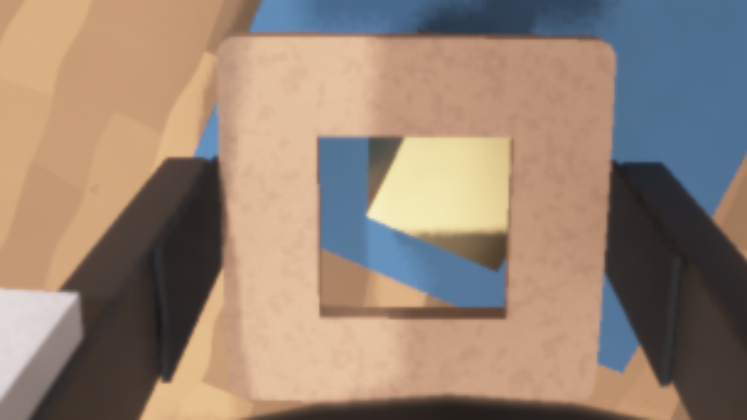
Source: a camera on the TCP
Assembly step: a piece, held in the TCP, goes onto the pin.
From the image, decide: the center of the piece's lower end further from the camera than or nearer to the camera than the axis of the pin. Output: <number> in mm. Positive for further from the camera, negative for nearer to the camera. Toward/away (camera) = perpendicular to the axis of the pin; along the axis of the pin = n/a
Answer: 2.2
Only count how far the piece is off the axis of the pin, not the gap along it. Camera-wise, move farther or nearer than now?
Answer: Nearer
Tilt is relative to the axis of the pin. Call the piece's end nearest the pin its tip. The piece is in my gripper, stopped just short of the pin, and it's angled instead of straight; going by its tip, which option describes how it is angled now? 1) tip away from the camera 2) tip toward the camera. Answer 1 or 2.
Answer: 1
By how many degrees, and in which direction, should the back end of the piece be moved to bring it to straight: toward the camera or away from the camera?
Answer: 2°, away from the camera
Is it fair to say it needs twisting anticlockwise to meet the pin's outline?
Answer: No
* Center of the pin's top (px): [465, 181]
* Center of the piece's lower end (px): [414, 220]
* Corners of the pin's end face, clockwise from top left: [431, 85], [564, 147], [497, 272], [366, 215]
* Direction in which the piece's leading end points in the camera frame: [0.01, -0.18, 0.98]
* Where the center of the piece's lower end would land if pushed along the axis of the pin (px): [412, 205]
